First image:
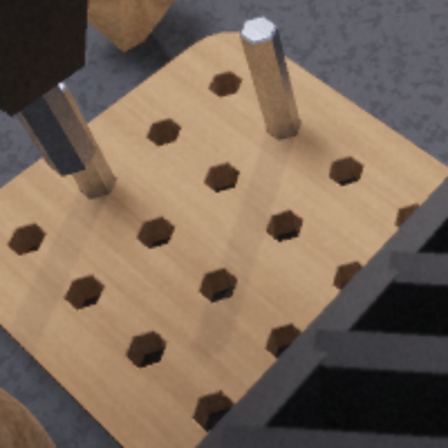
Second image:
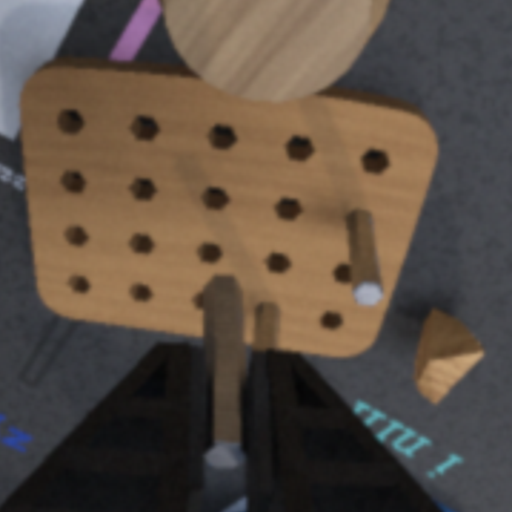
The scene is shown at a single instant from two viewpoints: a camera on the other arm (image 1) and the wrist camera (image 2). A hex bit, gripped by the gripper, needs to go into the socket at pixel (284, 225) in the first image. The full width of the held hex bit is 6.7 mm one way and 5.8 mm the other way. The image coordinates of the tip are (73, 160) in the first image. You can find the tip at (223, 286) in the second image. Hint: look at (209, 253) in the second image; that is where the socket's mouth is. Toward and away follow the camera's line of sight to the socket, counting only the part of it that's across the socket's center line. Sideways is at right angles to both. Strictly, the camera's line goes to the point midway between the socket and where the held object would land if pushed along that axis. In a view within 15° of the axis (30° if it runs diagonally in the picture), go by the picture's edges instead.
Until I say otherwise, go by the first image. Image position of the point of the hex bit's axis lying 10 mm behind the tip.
(42, 109)
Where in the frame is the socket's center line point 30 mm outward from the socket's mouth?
(252, 121)
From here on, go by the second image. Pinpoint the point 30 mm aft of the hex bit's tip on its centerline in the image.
(225, 429)
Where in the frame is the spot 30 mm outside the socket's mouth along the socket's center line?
(193, 338)
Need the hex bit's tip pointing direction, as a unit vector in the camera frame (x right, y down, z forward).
[0.04, -0.73, 0.68]
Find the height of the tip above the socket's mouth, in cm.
4.19 cm
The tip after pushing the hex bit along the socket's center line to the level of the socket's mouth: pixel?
(241, 165)
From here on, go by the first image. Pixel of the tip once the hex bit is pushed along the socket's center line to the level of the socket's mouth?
(157, 306)
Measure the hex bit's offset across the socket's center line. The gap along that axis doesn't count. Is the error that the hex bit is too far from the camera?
No
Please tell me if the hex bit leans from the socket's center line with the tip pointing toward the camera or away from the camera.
Toward
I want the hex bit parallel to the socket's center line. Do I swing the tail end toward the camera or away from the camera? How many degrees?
Toward, 6 deg
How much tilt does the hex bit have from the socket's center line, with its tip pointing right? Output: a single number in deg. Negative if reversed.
2
